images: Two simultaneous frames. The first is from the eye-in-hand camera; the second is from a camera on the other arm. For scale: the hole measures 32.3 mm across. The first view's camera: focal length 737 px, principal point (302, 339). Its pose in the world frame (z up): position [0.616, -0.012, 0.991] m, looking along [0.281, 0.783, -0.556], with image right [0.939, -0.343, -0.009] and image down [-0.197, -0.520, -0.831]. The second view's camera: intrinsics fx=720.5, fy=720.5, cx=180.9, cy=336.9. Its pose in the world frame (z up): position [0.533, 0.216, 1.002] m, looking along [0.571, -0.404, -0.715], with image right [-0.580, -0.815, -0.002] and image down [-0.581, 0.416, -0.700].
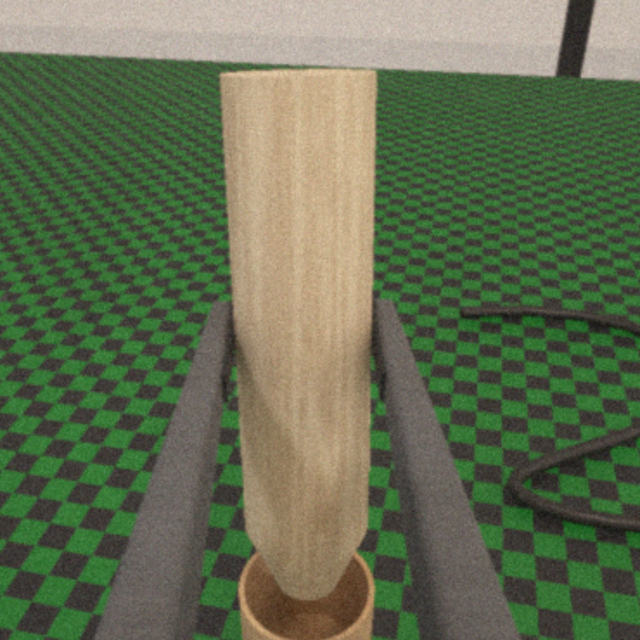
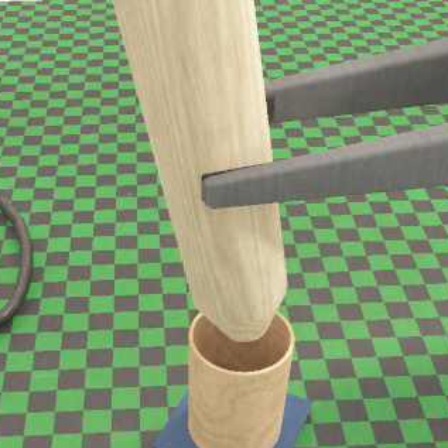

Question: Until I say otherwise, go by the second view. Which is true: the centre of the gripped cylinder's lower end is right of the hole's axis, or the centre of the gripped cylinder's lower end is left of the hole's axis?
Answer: Right
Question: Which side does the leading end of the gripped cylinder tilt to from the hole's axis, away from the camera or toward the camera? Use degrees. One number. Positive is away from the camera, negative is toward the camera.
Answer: 5
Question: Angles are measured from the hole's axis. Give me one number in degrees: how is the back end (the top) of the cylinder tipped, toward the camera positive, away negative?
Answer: +5°
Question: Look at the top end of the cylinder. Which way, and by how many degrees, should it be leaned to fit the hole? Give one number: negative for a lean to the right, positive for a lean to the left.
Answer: -10°
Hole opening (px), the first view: (306, 586)
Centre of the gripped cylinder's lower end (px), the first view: (307, 580)
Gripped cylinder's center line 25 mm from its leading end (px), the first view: (306, 496)
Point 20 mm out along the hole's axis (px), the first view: (306, 532)
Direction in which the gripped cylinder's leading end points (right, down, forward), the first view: [0.02, 0.93, 0.38]
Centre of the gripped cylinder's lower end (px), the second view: (246, 325)
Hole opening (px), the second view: (241, 335)
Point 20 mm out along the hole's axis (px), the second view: (245, 290)
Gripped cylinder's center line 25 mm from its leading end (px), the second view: (235, 270)
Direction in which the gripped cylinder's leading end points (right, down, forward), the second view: [0.19, 0.64, 0.74]
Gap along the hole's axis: 4 mm
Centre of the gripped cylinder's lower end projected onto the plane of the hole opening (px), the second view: (245, 334)
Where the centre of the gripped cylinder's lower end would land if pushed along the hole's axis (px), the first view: (307, 590)
